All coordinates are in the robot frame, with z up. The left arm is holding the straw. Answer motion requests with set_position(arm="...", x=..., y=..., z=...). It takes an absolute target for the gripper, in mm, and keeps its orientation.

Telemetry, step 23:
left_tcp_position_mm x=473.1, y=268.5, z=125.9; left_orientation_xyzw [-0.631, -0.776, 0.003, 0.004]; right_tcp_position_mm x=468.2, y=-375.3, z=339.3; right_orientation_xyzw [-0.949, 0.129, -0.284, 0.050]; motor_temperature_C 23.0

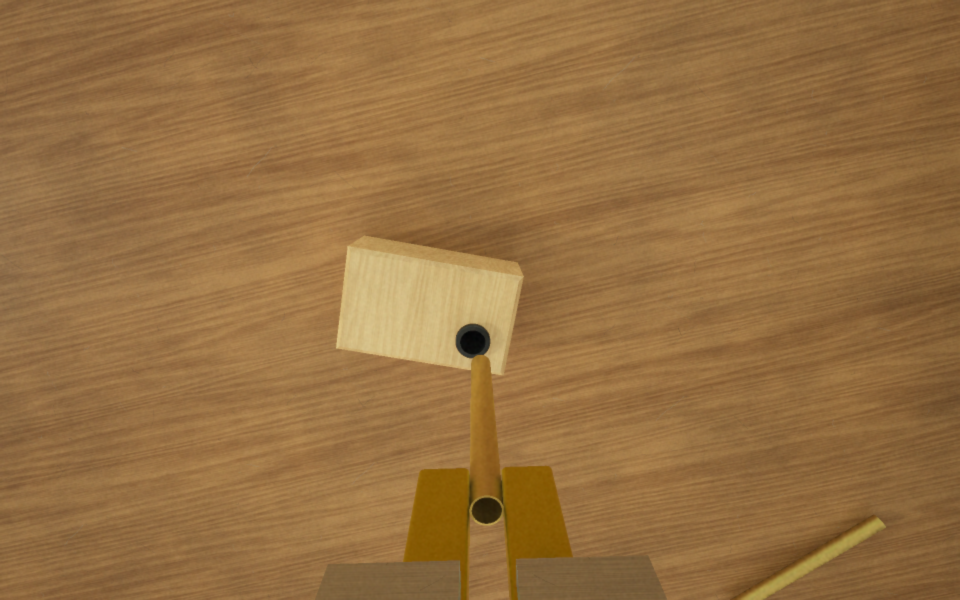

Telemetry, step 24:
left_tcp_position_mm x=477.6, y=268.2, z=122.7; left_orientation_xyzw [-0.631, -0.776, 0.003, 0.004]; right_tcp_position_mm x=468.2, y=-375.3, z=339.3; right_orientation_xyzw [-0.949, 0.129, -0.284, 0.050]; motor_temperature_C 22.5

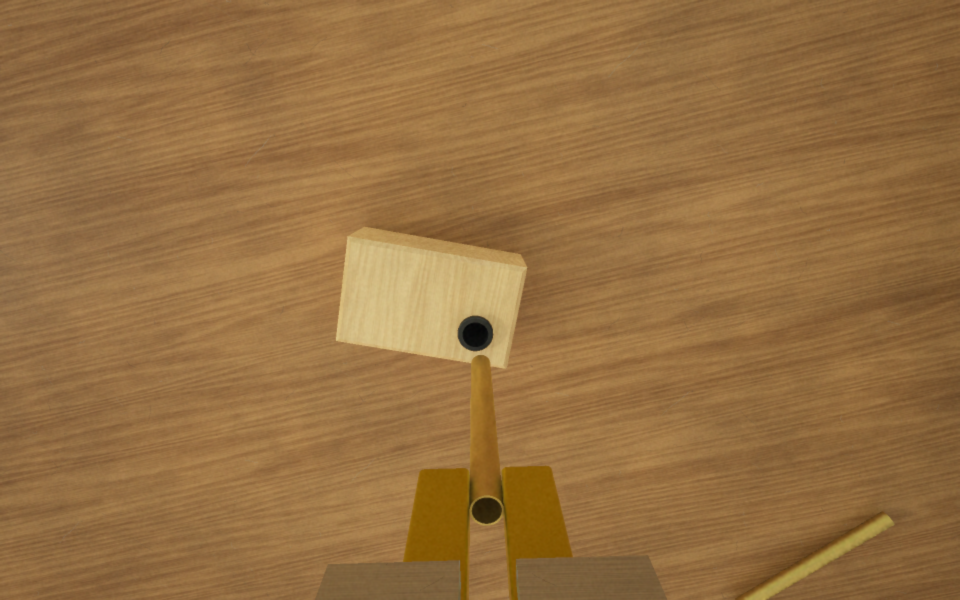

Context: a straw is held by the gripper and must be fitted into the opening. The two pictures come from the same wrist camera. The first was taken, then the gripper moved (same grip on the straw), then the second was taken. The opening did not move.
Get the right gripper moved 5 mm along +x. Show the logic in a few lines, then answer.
Now at x=468.2, y=-375.3, z=339.3
Move by x=5.0, y=0.0, z=0.0
x: 468.2 + 5.0 = 473.2
y: -375.3 + 0.0 = -375.3
z: 339.3 + 0.0 = 339.3
Answer: set_position(arm="right", x=473.2, y=-375.3, z=339.3)
